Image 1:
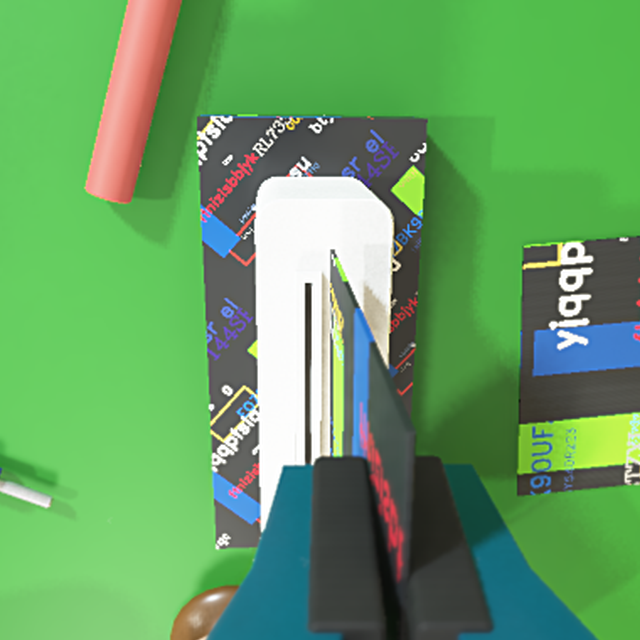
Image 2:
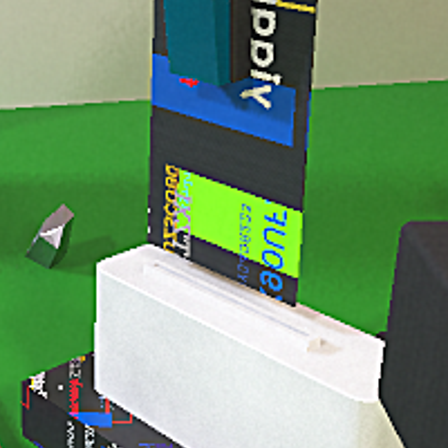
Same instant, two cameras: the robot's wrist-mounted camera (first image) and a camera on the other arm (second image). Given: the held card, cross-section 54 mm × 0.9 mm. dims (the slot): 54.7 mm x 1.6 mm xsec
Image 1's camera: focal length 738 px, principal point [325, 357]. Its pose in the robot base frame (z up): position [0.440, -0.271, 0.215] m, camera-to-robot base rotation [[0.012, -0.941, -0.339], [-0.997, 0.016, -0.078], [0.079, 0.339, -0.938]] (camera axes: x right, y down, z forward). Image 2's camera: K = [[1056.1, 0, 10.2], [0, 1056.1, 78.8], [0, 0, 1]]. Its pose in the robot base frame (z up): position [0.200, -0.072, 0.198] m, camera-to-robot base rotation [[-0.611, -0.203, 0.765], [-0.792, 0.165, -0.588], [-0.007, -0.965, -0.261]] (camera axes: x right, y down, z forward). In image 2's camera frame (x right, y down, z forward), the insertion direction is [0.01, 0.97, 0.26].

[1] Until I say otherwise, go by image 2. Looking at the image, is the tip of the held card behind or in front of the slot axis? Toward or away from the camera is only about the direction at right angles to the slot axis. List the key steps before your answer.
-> Image 2: tip at [216, 272], slot at [226, 297]
Image 1: tip at [332, 373], slot at [308, 401]
Let g be the gap along the axis, d the offset away from image 2's camera, and s the offset to the right in image 2
s ≈ -2.9 mm
In image 2 it looks 6.6 mm out along the axis: 0.9 g + 0.44 d = 6.6
In image 1 it looks 5.9 mm across the axis (right is positive): 0.84 d + 0.54 s = 5.9
Solving: g = 3.0 mm, d = 8.9 mm
Answer: behind
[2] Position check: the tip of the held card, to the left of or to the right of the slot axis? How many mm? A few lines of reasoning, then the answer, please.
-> Tip at [216, 272], slot at [226, 297]
Gap along the axis ≈ 3.0 mm
Pushed straight in, it lands at [216, 282]
Its miss has a component of 10.7 px to the left
Scale that way ≈ 3.66 px/mm
Offset = 10.7 / 3.66 = 2.9 mm
Answer: left, 2.9 mm
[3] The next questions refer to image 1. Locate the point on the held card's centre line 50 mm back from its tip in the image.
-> [360, 490]
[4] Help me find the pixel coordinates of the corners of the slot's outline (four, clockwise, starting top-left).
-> [305, 285], [312, 285], [311, 506], [304, 506]
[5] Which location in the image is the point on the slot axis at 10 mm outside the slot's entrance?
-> [311, 420]
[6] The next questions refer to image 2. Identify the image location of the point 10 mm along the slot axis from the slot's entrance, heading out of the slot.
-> [227, 263]
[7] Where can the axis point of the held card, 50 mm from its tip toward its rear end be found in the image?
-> [224, 103]
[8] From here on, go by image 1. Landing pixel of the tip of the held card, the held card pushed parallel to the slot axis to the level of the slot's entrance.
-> [330, 368]
